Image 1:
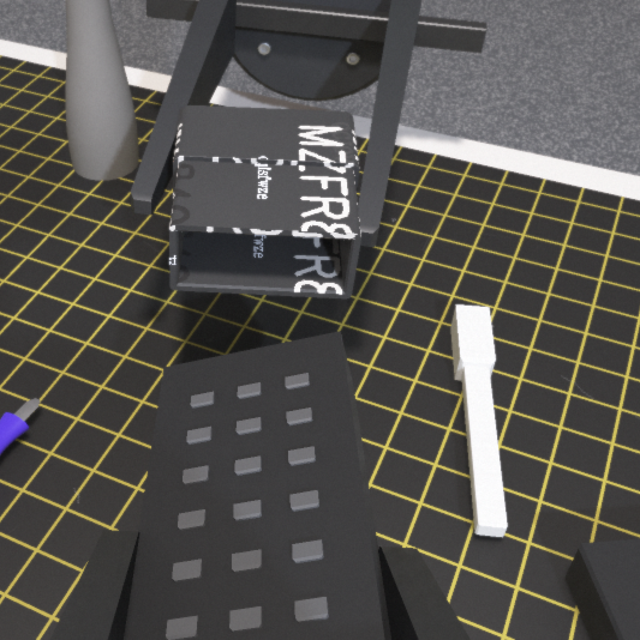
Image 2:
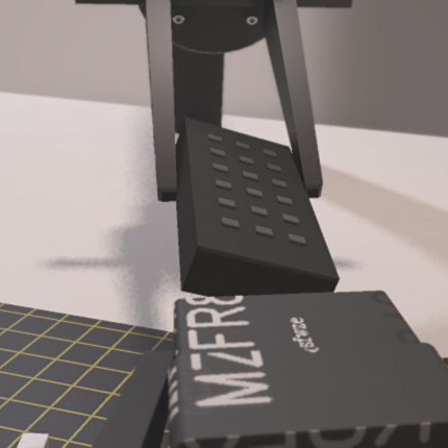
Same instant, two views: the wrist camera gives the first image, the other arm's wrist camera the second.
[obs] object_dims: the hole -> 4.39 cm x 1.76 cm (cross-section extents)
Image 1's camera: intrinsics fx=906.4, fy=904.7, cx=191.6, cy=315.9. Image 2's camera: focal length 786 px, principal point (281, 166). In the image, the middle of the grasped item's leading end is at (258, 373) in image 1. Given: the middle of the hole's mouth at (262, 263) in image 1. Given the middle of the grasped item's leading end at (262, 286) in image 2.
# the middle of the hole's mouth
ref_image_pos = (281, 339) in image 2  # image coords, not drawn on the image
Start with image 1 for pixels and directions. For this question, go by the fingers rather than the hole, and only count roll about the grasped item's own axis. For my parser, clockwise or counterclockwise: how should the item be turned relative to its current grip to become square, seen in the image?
clockwise
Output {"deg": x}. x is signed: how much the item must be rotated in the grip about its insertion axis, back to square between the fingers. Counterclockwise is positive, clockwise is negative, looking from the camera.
{"deg": -17.4}
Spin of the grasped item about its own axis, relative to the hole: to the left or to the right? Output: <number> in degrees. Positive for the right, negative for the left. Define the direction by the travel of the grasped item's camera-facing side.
-17.4
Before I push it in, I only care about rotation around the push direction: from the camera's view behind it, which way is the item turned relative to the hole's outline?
Counterclockwise
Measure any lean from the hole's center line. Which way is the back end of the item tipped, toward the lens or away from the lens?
Toward the lens
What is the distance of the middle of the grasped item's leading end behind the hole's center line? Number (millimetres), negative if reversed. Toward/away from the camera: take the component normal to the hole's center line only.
2
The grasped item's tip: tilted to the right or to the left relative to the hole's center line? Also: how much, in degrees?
Left, 0.6°
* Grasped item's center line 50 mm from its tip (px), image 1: (258, 529)
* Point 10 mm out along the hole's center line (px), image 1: (262, 288)
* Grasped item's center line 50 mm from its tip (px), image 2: (242, 200)
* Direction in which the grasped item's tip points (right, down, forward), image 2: [0.15, 0.43, -0.89]
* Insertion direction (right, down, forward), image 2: [0.15, 0.24, -0.96]
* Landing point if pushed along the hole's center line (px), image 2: (283, 349)
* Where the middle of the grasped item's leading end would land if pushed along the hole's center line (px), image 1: (260, 270)
